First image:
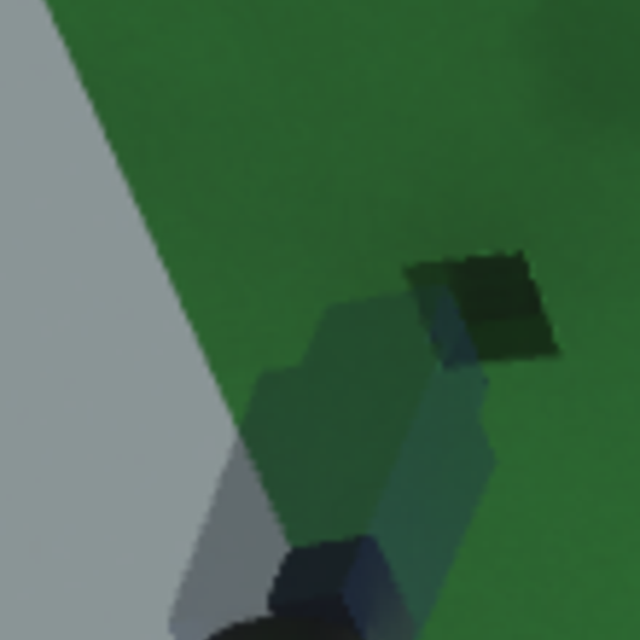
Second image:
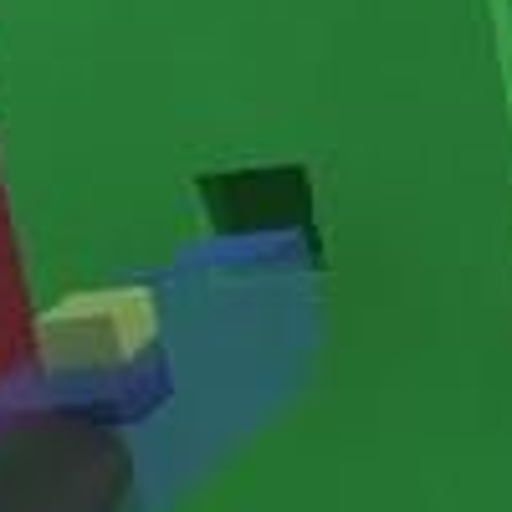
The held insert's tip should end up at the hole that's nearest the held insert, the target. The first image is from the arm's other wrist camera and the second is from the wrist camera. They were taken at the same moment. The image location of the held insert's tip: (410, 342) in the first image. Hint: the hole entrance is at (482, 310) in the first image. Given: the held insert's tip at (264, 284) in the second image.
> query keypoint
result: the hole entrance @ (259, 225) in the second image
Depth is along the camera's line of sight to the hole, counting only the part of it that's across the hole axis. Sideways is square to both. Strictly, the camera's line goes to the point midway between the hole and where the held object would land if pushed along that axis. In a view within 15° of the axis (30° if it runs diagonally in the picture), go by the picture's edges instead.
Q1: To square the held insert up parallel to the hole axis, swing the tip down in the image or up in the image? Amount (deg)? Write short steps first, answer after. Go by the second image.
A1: Tip at (264, 284)
30 mm back along its center line: (73, 452)
If it were straight, that would be at (110, 449)
The difference has a component of 3.9 px down in the image
At about 15.99 px/mm, that's 3.9 / 15.99 = 0.2 mm
Its back end leans asin(0.2 / 30) = 0° that way
Answer: 0°
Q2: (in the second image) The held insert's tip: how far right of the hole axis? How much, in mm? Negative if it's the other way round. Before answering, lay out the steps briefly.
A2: Tip at (264, 284), hole at (259, 225)
Gap along the axis ≈ 6.9 mm
Pushed straight in, it lands at (293, 253)
Its miss has a component of 31.8 px right
Scale that way ≈ 13.97 px/mm
Offset = 31.8 / 13.97 = 2.3 mm
Answer: 2.3
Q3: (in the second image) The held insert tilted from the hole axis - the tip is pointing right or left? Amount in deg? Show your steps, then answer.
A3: Tip at (264, 284)
30 mm back along its center line: (73, 452)
If it were straight, that would be at (110, 449)
The difference has a component of 37.7 px left
At about 16.93 px/mm, that's 37.7 / 16.93 = 2.2 mm
Its back end leans asin(2.2 / 30) = 4° that way, so its tip points right
Answer: Right, 4°
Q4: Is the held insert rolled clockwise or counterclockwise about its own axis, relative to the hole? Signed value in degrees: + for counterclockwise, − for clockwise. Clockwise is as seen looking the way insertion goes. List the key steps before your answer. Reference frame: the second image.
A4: Across its tip, its midline runs from (251, 232) to (276, 336)
Matched to the hole, that would run from (253, 231) to (275, 336)
So it's rolled about 1° counterclockwise
Answer: 1
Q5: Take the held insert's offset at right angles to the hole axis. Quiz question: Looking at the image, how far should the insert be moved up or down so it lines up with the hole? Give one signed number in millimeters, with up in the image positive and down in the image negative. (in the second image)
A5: +2.1 mm
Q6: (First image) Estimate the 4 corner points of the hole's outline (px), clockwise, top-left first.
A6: (403, 266), (522, 252), (560, 353), (443, 367)
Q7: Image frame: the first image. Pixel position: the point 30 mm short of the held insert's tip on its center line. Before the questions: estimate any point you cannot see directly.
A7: (292, 634)
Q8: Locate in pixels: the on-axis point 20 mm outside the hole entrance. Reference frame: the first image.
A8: (392, 488)
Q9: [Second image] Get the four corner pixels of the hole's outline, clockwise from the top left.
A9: (193, 178), (303, 165), (324, 271), (216, 284)
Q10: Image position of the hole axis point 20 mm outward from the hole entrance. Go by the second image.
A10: (165, 319)
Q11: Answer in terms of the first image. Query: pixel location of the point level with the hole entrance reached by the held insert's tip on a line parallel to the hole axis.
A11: (441, 284)
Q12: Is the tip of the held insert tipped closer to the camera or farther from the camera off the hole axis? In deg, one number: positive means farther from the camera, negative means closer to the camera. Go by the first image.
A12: 3
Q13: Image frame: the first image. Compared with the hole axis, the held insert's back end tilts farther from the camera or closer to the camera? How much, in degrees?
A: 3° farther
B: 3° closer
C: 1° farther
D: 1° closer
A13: B
